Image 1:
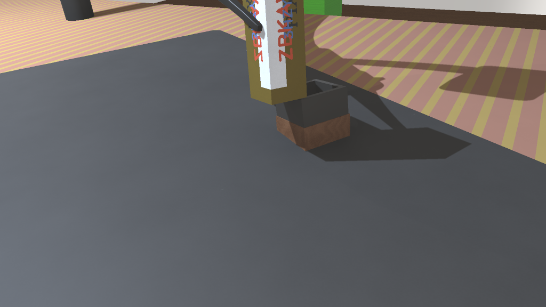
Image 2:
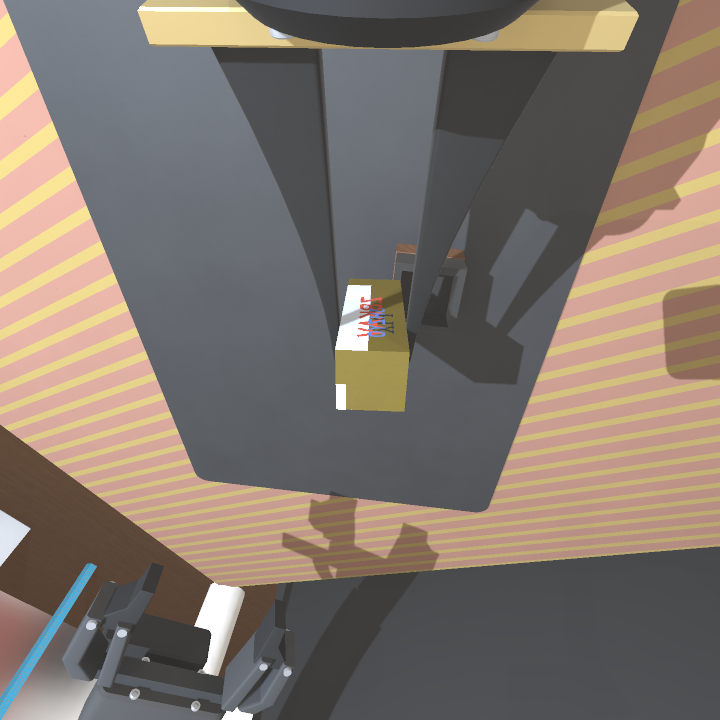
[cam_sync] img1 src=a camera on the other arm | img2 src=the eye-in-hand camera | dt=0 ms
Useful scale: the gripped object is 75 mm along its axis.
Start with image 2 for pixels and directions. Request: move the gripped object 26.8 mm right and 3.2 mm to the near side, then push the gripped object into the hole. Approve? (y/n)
No. Tilt the gripped object's back end 4° left, pivoting on its tip. Roll it 3° clockwise, as seen from its back end. Then make that move, and guide it straight in.
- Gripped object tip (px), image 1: (278, 97)
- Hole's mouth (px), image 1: (309, 88)
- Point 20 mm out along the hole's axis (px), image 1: (306, 58)
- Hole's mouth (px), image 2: (425, 300)
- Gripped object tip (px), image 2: (373, 303)
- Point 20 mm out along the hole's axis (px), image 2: (426, 315)
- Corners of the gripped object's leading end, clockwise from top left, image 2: (349, 278), (400, 280), (397, 326), (349, 324)
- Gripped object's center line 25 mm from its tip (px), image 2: (373, 323)
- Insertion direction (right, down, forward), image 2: [0.11, -0.50, 0.86]
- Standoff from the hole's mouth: 1.1 mm
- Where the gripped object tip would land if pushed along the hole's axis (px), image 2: (374, 302)
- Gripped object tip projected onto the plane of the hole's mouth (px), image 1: (278, 99)
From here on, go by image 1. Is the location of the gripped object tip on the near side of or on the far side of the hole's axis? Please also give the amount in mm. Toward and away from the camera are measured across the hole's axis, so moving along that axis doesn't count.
Near side, 17.1 mm
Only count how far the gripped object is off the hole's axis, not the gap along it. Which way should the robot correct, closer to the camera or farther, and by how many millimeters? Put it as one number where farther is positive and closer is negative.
+17.1 mm
